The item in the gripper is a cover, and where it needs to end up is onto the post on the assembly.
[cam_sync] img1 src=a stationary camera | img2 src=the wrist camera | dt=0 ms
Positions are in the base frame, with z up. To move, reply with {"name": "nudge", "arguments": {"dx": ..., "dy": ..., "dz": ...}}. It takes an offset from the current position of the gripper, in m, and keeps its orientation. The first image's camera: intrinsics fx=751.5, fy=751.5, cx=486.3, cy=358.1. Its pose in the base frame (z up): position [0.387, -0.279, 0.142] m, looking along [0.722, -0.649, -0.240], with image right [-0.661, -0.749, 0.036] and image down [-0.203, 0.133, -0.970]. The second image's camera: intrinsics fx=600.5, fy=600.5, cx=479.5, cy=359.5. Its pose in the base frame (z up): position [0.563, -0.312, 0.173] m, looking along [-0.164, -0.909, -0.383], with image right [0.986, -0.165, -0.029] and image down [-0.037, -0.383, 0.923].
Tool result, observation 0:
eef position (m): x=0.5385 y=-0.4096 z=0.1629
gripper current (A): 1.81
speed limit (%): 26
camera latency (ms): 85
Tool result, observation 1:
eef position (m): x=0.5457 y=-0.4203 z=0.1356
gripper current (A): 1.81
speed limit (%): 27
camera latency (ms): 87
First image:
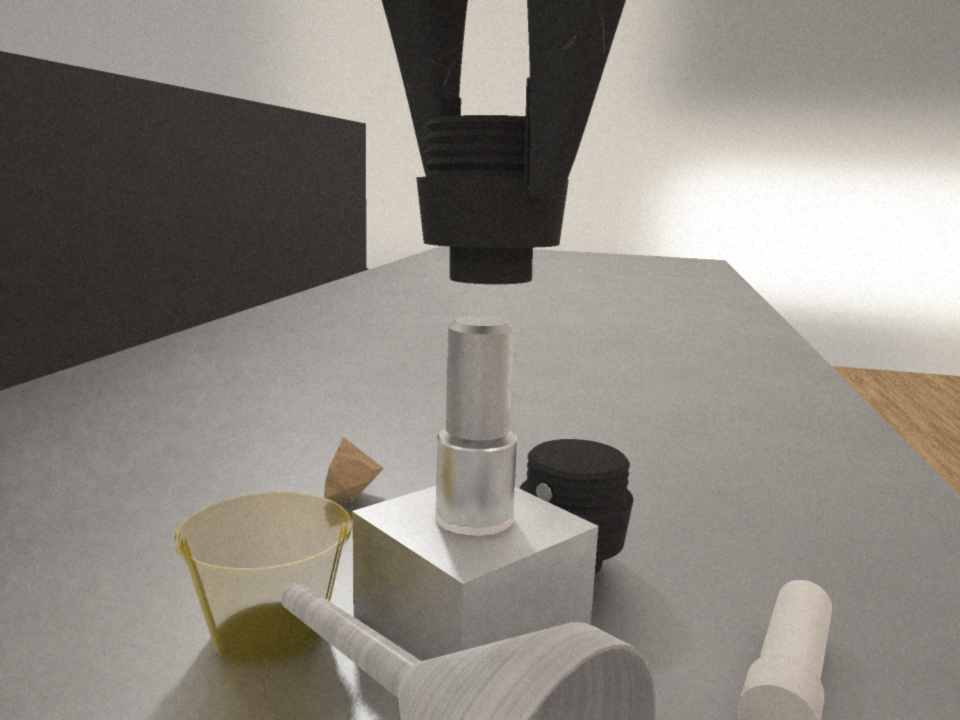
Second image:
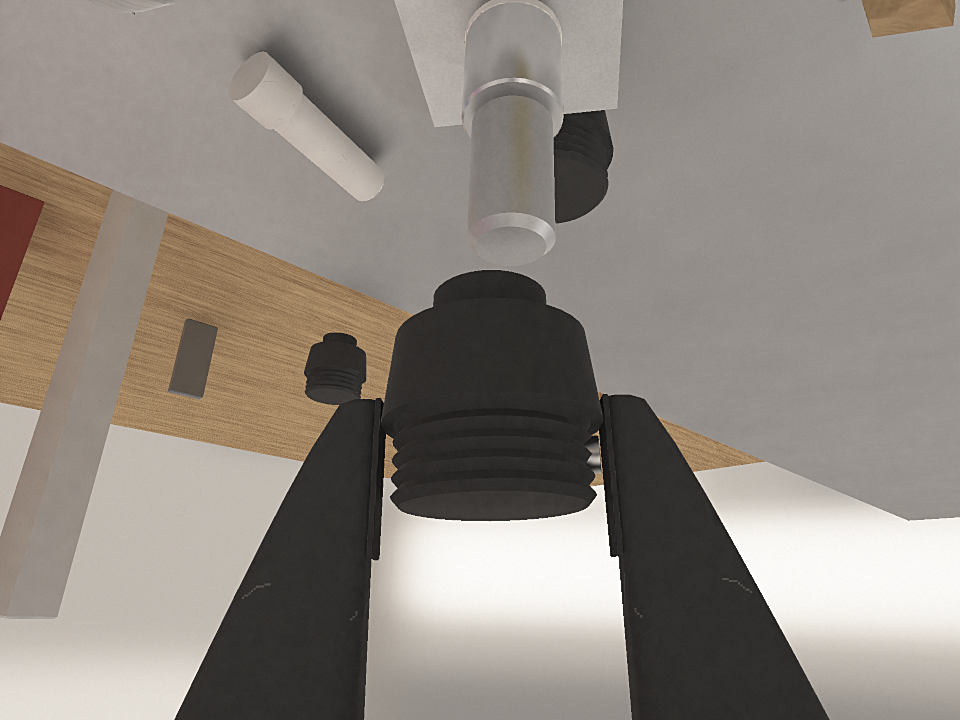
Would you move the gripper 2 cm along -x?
{"name": "nudge", "arguments": {"dx": -0.0200, "dy": 0.0000, "dz": 0.0000}}
